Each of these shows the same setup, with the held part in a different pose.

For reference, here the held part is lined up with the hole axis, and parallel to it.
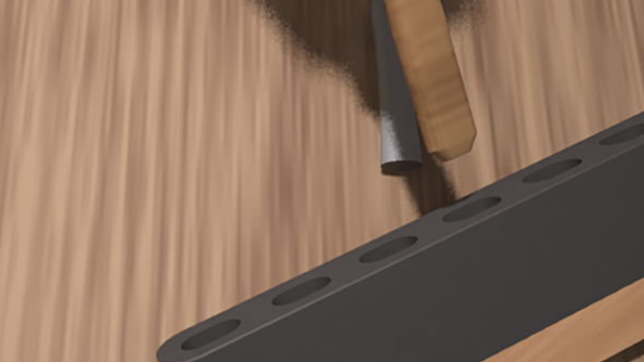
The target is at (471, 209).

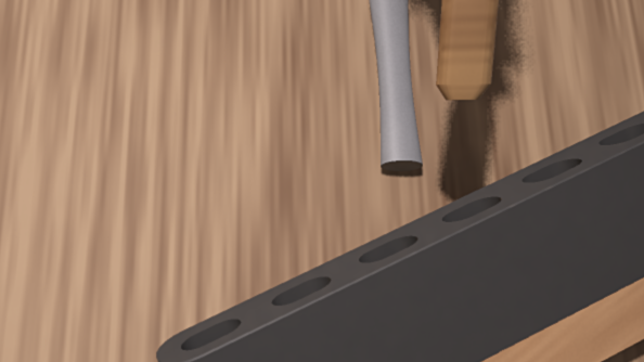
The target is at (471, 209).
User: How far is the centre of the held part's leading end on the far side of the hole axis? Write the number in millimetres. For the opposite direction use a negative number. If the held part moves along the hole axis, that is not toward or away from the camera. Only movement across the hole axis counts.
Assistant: 8.5
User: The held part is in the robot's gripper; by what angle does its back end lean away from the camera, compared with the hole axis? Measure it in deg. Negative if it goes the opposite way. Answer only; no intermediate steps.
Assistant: 8.9
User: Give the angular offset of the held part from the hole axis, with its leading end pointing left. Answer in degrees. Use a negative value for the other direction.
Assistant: 19.7
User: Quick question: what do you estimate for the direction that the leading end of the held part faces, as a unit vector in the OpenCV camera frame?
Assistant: [0.01, 0.96, 0.26]
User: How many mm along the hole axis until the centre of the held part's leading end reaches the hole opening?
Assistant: 28.0 mm

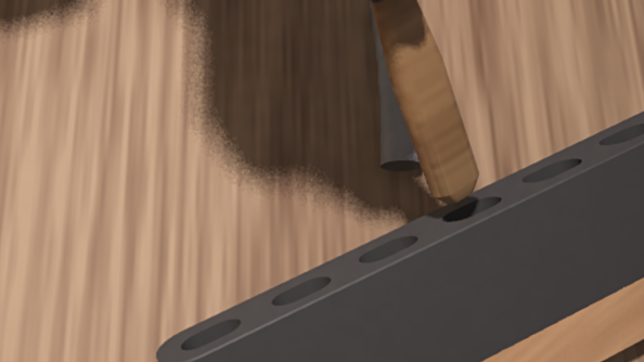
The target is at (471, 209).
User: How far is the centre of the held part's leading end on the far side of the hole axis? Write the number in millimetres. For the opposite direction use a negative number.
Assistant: 0.4
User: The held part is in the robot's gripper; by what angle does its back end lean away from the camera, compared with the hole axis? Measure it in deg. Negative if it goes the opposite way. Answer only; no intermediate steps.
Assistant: -10.6
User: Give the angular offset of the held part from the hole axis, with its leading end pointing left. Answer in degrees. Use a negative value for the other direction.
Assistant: -2.0
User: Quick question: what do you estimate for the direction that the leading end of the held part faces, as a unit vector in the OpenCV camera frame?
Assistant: [0.44, 0.79, 0.43]
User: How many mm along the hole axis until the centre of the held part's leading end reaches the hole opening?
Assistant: 4.5 mm
